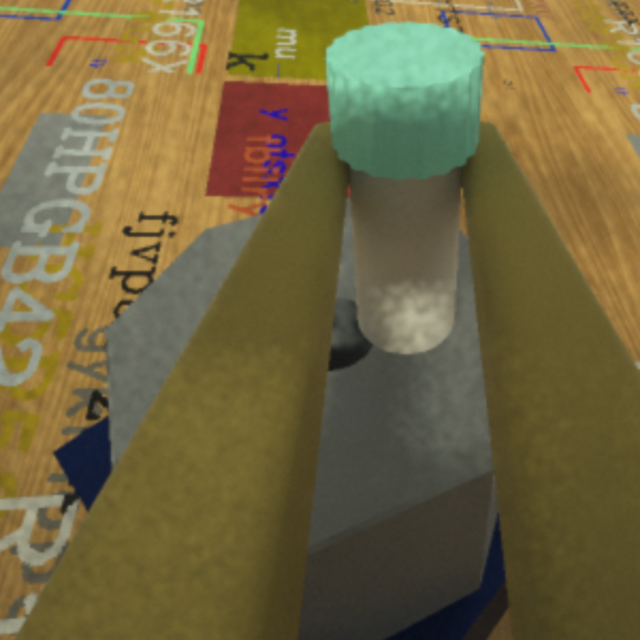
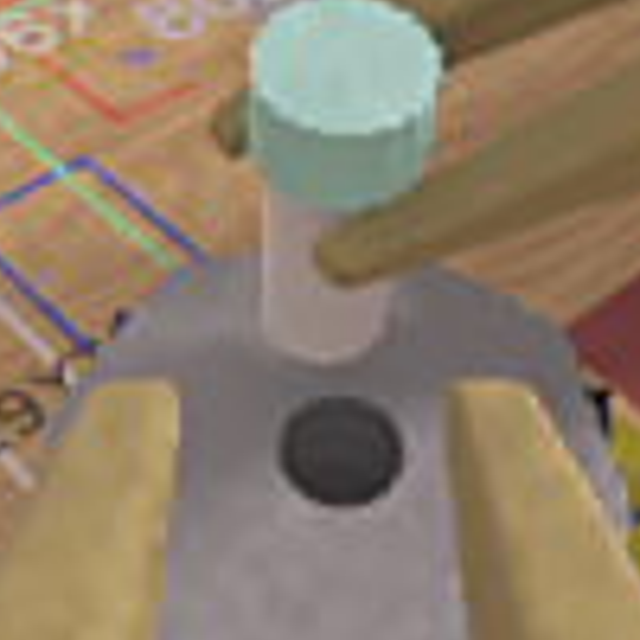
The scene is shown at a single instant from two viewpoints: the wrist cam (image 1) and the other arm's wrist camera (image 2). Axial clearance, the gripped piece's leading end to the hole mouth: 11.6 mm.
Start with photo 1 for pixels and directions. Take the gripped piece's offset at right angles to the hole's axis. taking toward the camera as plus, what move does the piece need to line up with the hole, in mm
-8.1 mm
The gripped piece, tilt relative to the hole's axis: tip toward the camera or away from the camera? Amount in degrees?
away, 0.1 degrees
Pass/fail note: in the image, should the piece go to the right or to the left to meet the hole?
To the left
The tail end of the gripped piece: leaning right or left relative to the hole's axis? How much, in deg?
left, 0.2 degrees
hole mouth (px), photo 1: [330, 332]
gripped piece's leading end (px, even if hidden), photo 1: [406, 317]
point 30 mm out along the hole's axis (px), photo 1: [320, 219]
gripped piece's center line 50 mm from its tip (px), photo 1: [404, 82]
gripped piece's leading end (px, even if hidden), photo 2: [323, 313]
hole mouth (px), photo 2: [341, 451]
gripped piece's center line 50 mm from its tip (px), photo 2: [342, 90]
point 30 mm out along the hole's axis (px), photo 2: [354, 345]
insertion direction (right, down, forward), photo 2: [-0.04, 0.50, 0.87]
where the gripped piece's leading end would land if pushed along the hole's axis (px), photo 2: [319, 354]
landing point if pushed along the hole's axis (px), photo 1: [406, 358]
